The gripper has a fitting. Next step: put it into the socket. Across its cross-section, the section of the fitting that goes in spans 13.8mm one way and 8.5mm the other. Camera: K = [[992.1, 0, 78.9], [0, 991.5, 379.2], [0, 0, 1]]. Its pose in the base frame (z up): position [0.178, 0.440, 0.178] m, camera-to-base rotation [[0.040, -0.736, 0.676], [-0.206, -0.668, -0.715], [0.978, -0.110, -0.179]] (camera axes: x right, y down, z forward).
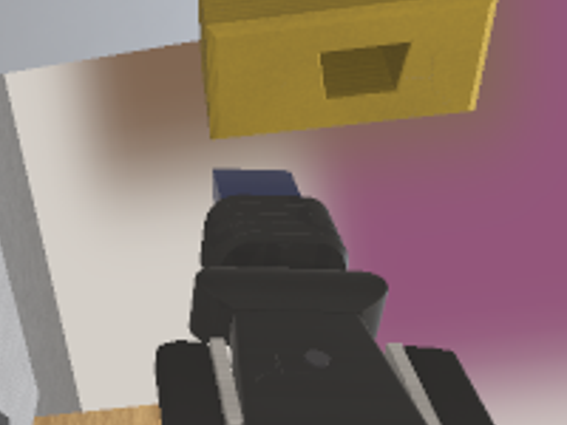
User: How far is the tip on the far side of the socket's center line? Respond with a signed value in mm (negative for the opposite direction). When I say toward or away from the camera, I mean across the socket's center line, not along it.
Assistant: 8
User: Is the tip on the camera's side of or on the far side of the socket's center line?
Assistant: Far side
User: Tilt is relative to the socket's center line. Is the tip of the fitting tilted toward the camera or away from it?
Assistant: away
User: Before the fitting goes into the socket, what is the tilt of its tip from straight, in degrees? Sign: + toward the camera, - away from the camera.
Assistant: -14°
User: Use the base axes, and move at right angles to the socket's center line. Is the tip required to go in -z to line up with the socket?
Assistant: No
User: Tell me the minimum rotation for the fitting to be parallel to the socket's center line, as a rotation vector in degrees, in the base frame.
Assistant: [1, -4, 15]
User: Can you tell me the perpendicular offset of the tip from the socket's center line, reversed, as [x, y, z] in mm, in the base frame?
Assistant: [-0.4, 11.5, 22.1]
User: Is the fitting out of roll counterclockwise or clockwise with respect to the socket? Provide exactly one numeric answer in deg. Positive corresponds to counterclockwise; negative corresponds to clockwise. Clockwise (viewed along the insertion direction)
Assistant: -10
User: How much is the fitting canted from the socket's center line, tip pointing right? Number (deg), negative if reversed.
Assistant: -6
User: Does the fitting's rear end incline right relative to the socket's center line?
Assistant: Yes
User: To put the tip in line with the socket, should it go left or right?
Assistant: Right
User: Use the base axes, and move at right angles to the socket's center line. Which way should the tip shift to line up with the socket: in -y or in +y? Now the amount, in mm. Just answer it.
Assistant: 11 mm +y
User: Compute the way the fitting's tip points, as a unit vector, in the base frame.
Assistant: [0.98, -0.18, -0.09]
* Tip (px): (247, 190)
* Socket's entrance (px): (362, 72)
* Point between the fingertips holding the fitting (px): (302, 355)
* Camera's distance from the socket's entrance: 18.6 cm
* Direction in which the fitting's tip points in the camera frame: [-0.01, -0.59, 0.80]
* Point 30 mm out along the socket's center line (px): (397, 187)
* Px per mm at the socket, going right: 6.1
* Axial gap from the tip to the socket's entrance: 12 mm
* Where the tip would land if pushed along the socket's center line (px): (240, 146)
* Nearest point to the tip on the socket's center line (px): (376, 117)
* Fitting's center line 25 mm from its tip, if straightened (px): (263, 293)
